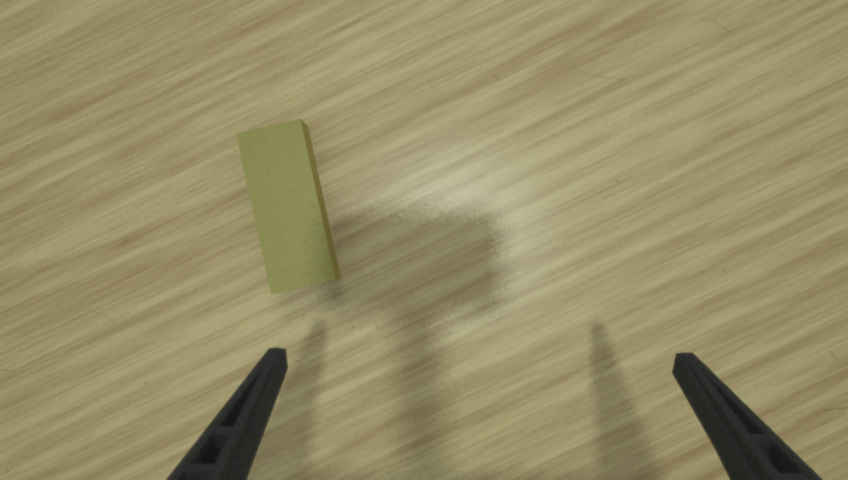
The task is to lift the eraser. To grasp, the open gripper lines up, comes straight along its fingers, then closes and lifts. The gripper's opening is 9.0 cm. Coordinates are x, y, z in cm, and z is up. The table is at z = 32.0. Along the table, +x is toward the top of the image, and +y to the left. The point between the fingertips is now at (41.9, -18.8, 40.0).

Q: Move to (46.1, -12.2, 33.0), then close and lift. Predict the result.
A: It's held firmly, and lifts cleanly.

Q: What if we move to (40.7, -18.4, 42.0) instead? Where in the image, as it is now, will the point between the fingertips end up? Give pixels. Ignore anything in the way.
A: (464, 435)

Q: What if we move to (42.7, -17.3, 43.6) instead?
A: (407, 349)

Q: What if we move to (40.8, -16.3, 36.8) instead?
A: (381, 375)

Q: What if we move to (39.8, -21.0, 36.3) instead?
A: (543, 408)

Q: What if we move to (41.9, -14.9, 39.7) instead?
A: (313, 357)

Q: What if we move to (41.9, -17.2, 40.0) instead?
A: (410, 360)

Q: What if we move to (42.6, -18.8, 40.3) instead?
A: (479, 331)

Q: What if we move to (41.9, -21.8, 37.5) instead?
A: (582, 343)
